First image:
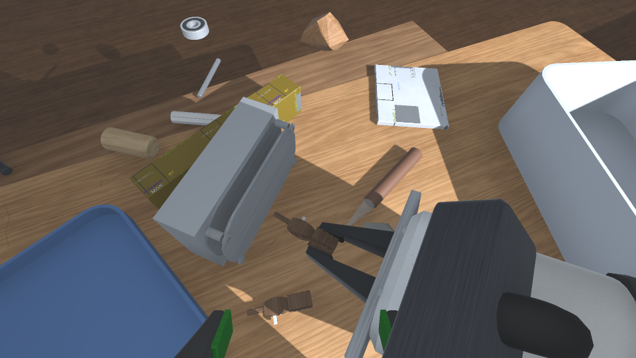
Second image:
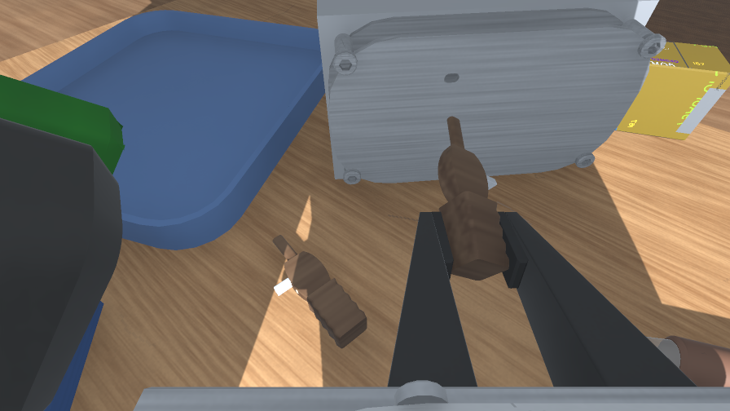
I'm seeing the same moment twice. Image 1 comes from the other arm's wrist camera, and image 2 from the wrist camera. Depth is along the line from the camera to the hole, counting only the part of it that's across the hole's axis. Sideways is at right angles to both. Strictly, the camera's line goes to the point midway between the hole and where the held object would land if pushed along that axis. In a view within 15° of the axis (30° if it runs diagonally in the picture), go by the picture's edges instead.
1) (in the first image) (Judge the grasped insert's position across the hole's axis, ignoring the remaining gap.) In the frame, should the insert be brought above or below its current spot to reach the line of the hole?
Above

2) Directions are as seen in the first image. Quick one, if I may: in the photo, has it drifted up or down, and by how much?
Down, 3.6 mm

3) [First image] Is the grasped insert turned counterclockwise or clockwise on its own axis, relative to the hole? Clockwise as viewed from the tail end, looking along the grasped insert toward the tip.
clockwise

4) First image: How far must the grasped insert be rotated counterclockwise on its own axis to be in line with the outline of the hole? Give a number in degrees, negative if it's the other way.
32

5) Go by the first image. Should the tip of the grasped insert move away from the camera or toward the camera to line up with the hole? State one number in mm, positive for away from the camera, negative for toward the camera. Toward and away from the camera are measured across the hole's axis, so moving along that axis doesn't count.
-2.0

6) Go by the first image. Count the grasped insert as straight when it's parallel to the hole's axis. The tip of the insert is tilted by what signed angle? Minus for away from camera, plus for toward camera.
+7°

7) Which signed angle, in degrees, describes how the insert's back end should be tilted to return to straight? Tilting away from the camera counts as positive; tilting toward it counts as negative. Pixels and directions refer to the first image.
-7°

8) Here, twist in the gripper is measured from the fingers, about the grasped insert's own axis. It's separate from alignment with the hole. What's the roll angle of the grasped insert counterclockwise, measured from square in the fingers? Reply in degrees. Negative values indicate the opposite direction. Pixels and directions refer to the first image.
-32

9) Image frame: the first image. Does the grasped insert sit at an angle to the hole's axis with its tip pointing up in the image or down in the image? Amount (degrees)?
up, 8°

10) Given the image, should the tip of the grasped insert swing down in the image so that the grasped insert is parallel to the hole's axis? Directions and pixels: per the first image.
yes
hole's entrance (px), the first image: (253, 198)
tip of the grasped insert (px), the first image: (274, 213)
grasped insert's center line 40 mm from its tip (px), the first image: (332, 247)
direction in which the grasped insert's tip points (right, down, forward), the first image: [-0.87, -0.49, 0.08]
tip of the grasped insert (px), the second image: (453, 120)
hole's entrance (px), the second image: (451, 78)
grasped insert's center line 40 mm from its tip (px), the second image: (477, 264)
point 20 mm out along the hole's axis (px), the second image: (471, 121)
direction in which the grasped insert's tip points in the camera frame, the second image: [0.00, -0.85, 0.53]
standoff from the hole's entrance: 14.8 mm
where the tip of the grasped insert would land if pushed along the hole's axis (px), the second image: (440, 89)
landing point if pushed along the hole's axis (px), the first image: (252, 204)

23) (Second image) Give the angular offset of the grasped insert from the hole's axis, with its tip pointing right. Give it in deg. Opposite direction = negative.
9

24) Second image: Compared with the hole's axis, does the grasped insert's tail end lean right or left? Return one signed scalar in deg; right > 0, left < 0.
-9
